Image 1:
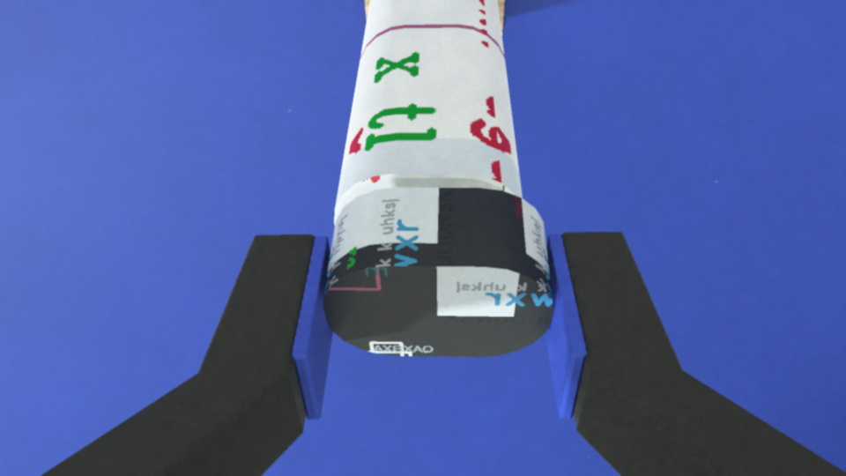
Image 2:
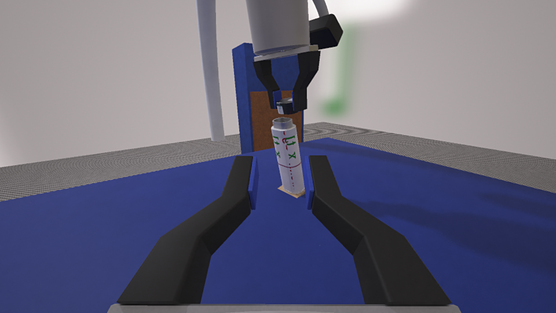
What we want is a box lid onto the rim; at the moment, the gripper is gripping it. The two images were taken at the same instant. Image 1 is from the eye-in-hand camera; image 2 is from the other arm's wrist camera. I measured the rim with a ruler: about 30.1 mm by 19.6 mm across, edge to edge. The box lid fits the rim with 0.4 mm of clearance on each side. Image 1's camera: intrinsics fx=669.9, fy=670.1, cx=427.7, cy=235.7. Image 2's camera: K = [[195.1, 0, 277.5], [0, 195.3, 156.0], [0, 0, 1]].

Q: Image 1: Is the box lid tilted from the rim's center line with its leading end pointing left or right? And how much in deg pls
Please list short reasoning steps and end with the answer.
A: Leading end at (439, 237)
10 mm back along its center line: (438, 286)
If it were straight, that would be at (439, 283)
The difference has a component of 0.8 px left
At about 6.51 px/mm, that's 0.8 / 6.51 = 0.1 mm
Its rear end leans asin(0.1 / 10) = 1° that way, so its leading end points right
Answer: 1° right
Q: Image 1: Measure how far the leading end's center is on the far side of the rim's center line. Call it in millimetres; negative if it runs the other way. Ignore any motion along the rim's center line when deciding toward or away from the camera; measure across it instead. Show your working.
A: Image 1: leading end at (439, 237), rim at (428, 263)
Image 2: leading end at (289, 111), rim at (282, 120)
Let g be the gap along the axis, d the offset away from image 1's camera, and s the offset to the right in image 1
s ≈ 1.8 mm
In image 1 it looks -4.3 mm out along the axis: 0.73 g + 0.68 d - 0.01 s = -4.3
In image 2 it looks 9.9 mm out along the axis: 0.96 g - 0.18 d - 0.21 s = 9.9
Solving: g = 7.9 mm, d = -14.8 mm
Answer: -14.8
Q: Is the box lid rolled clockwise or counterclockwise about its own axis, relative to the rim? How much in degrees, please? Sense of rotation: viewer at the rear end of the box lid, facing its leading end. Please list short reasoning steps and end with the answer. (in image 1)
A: Across its leading end, its midline runs from (336, 236) to (543, 238)
Matched to the rim, that would run from (336, 236) to (543, 238)
So it's rolled about 0°
Answer: 0°
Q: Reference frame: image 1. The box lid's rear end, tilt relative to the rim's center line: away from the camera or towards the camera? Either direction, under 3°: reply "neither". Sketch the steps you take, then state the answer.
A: If it were straight, the box lid would be seen about 45° from end-on
It's seen about 49° from end-on
Its rear end leans 49 - 45 = 4° away from the camera, so its leading end points towards the camera
Answer: Away
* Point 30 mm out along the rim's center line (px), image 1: (425, 404)
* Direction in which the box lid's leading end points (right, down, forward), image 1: [0.03, -0.75, 0.66]
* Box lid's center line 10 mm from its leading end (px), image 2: (288, 104)
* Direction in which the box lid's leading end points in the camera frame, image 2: [0.24, 0.85, 0.47]
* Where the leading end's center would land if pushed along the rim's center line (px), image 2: (290, 116)
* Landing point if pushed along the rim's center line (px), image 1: (439, 204)
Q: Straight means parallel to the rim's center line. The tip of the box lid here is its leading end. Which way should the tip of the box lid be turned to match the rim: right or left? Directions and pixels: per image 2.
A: Left
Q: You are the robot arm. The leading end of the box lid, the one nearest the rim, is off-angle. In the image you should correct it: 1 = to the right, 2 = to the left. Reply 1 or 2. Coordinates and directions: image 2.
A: 2
